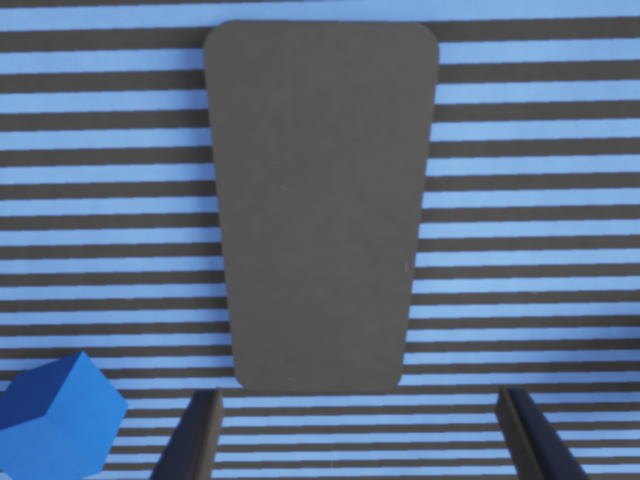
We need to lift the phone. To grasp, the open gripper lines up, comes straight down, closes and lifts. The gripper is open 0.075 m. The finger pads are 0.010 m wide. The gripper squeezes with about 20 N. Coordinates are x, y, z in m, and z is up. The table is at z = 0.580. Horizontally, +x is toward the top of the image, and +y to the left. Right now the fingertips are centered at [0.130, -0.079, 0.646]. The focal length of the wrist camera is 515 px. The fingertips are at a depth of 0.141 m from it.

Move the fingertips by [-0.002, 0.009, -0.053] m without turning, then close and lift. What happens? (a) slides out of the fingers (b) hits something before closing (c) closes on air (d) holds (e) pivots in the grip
c

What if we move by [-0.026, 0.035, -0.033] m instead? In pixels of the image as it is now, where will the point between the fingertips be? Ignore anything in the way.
[253, 379]

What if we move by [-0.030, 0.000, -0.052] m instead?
[348, 354]

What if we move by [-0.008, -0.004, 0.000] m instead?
[374, 420]

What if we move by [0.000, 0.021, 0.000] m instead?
[281, 399]

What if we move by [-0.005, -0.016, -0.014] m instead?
[407, 376]
